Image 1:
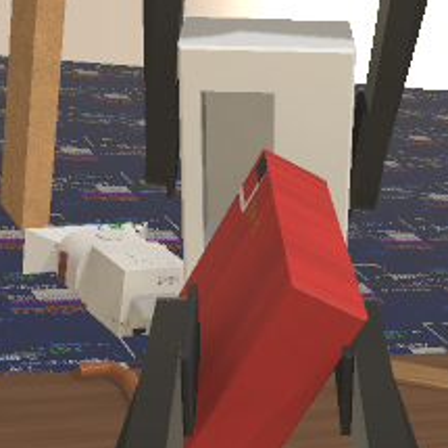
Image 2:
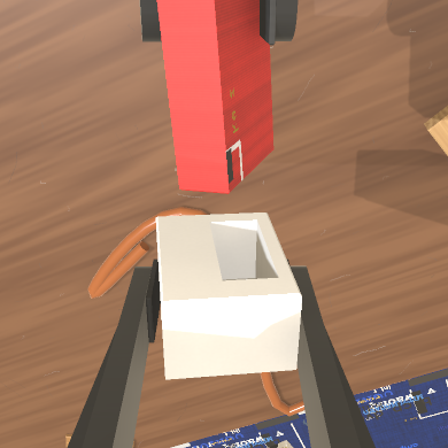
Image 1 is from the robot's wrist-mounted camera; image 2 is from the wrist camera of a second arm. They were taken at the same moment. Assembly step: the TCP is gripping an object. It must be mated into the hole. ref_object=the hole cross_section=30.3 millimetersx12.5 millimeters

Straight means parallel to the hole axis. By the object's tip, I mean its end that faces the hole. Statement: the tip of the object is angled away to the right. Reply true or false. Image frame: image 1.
false

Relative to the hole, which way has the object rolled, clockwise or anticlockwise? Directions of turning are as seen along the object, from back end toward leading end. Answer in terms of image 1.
clockwise

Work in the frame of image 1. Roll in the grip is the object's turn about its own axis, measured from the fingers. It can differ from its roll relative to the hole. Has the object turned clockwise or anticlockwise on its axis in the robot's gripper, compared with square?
clockwise

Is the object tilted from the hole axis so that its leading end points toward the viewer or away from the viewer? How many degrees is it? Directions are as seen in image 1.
toward, 1.6 degrees

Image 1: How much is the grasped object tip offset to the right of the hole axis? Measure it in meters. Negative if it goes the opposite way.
+0.003

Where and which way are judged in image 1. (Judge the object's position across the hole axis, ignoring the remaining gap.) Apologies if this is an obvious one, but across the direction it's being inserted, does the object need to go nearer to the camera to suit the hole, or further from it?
nearer

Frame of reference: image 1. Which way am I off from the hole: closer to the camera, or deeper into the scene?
Deeper into the scene.
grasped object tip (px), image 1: (250, 238)
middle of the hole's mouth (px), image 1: (237, 177)
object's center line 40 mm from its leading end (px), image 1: (269, 366)
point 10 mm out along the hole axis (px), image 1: (236, 199)
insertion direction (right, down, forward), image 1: [-0.04, -0.50, 0.86]
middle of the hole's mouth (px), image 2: (241, 247)
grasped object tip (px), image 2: (229, 169)
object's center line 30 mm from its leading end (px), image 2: (219, 26)
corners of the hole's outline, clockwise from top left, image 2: (209, 222), (257, 220), (278, 277), (222, 280)
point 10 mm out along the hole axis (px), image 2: (242, 208)
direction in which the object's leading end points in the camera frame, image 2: [0.05, 0.85, 0.52]
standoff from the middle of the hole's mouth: 0.018 m
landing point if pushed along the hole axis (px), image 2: (229, 241)
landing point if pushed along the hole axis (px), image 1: (251, 197)
